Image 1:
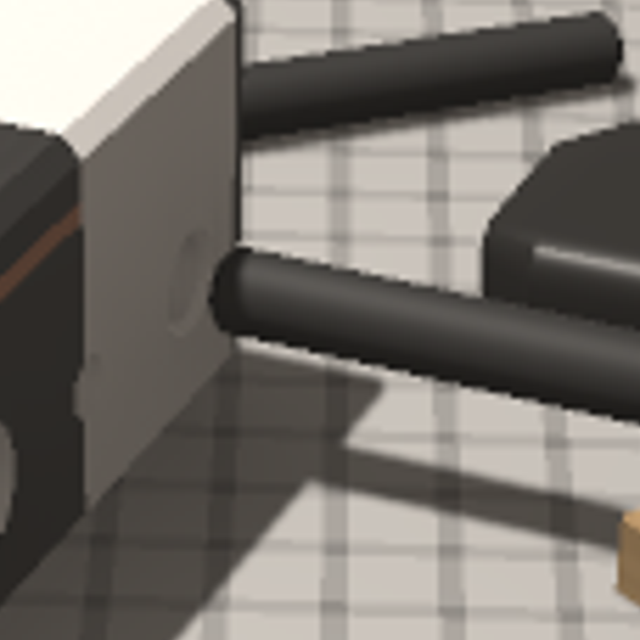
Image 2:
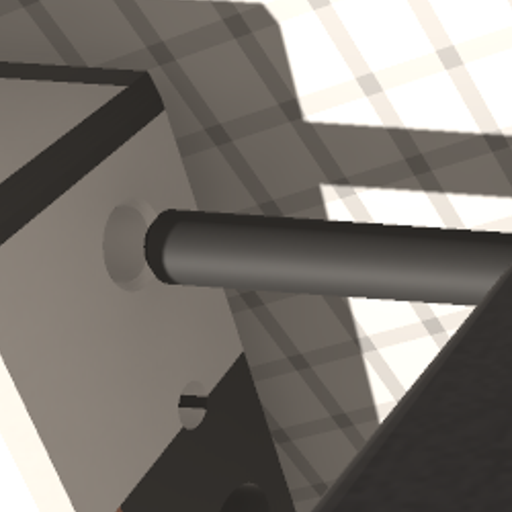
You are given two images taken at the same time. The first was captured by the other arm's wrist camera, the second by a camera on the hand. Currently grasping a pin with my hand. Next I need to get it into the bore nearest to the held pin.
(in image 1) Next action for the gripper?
It's lined up and straight, so slide it straight in.
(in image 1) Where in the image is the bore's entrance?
(190, 281)
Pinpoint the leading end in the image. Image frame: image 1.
(221, 287)
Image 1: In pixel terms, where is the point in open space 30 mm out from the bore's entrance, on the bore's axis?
(553, 359)
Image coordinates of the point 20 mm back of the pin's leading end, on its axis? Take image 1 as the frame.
(462, 339)
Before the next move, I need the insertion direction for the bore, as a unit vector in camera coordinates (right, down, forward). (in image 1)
[-0.93, -0.25, 0.27]
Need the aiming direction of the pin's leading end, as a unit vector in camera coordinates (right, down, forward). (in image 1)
[-0.93, -0.26, 0.27]
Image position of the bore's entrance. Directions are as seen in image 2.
(133, 244)
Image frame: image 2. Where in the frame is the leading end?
(160, 246)
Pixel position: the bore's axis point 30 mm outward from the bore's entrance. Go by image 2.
(455, 268)
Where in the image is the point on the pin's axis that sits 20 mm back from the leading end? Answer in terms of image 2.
(375, 261)
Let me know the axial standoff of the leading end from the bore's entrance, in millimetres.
2.6
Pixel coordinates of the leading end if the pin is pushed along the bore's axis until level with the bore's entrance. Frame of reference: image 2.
(133, 244)
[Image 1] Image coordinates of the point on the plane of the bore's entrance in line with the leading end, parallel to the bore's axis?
(191, 280)
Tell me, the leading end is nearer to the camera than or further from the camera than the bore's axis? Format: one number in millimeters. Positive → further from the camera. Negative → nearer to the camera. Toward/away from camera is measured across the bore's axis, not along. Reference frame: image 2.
-0.1
